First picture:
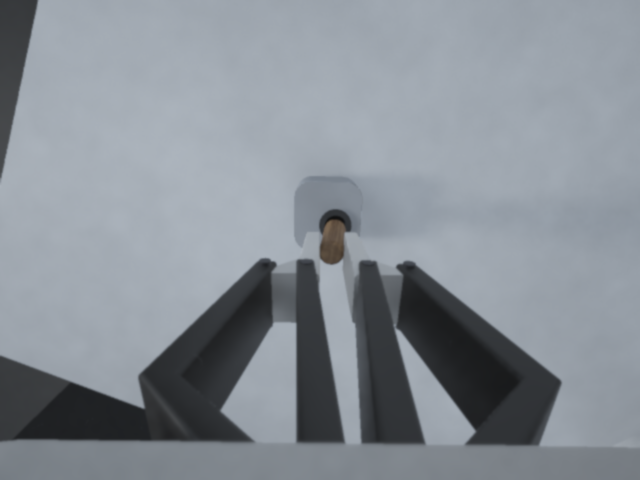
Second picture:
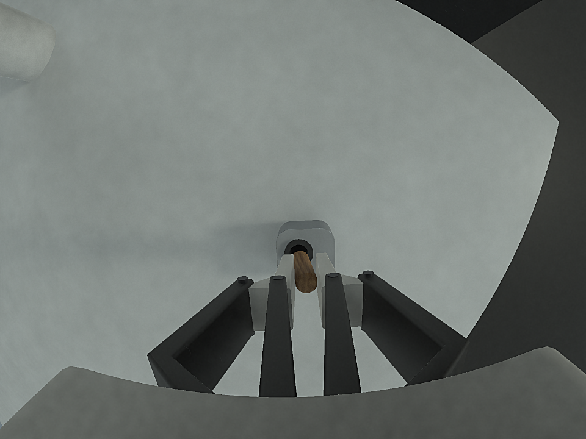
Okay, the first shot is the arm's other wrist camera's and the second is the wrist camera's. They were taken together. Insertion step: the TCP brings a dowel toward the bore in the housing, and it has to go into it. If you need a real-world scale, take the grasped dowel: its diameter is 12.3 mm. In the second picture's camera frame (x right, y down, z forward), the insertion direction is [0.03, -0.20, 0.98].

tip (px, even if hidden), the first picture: [335, 229]
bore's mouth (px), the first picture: [335, 225]
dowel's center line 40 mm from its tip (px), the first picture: [331, 252]
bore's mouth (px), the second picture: [298, 253]
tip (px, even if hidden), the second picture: [299, 258]
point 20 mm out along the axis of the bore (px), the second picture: [298, 263]
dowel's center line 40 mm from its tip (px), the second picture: [306, 282]
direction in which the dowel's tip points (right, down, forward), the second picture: [-0.07, -0.19, 0.98]
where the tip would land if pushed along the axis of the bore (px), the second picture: [299, 254]
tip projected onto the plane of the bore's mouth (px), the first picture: [334, 225]
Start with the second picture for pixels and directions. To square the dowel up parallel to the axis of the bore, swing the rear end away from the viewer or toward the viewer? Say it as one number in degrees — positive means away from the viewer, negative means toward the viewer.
1
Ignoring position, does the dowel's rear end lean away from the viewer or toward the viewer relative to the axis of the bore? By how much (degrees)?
toward, 1°
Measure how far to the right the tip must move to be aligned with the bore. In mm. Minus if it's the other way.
-0.7
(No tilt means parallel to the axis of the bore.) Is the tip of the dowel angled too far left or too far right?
Too far left
